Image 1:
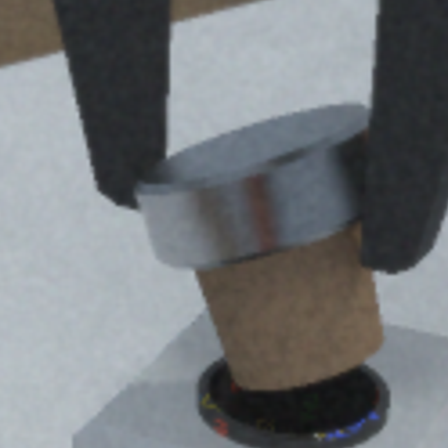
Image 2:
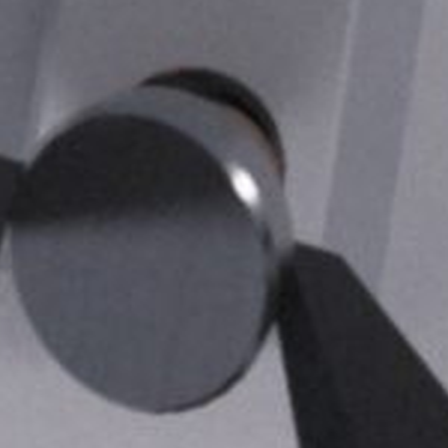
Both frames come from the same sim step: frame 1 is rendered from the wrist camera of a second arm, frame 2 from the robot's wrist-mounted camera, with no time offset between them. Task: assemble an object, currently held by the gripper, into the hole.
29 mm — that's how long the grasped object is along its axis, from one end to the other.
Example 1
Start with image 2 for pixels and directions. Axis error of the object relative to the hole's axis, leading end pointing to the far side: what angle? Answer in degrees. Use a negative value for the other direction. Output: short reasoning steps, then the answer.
Leading end at (206, 179)
20 mm back along its center line: (158, 228)
If it were straight, that would be at (219, 252)
The difference has a component of 26.4 px to the near side
At about 8.91 px/mm, that's 26.4 / 8.91 = 3.0 mm
Its tail end leans asin(3.0 / 20) = 9° that way, so its leading end points to the far side
So: 9
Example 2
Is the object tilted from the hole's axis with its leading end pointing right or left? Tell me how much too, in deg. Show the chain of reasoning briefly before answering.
Leading end at (206, 179)
20 mm back along its center line: (158, 228)
If it were straight, that would be at (219, 252)
The difference has a component of 56.7 px left
At about 8.67 px/mm, that's 56.7 / 8.67 = 6.5 mm
Its tail end leans asin(6.5 / 20) = 19° that way, so its leading end points right
So: 19° right
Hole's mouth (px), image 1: (293, 389)
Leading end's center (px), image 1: (308, 357)
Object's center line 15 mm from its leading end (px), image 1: (279, 250)
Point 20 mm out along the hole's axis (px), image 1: (305, 251)
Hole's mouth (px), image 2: (192, 165)
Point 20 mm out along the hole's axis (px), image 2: (202, 233)
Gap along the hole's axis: 5.0 mm
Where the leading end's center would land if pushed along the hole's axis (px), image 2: (204, 164)
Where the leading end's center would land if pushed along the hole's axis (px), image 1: (305, 391)
